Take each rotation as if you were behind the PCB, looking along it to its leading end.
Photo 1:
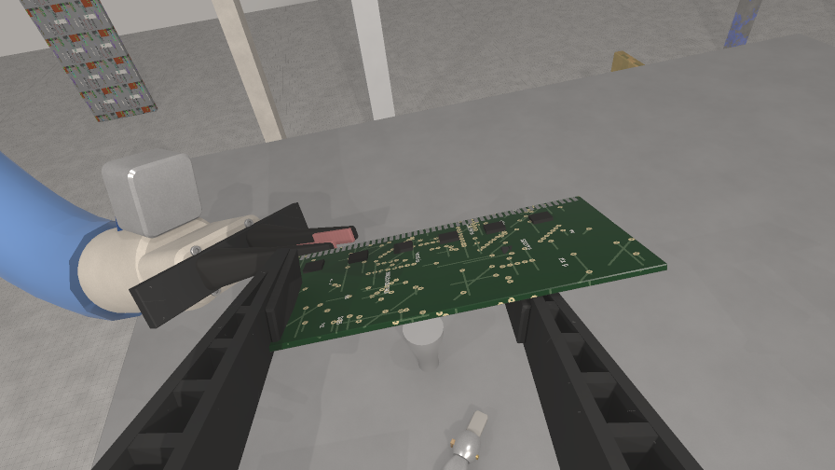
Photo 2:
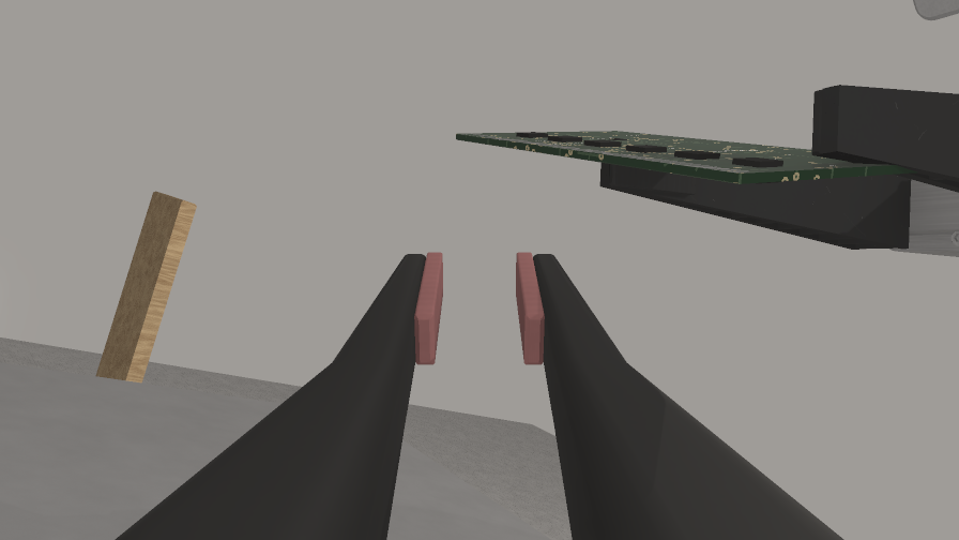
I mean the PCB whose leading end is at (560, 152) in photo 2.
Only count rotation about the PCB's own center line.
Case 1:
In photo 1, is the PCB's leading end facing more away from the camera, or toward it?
away
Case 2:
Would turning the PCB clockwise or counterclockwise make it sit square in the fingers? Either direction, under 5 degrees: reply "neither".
clockwise
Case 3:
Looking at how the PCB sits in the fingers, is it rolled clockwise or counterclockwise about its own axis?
counterclockwise
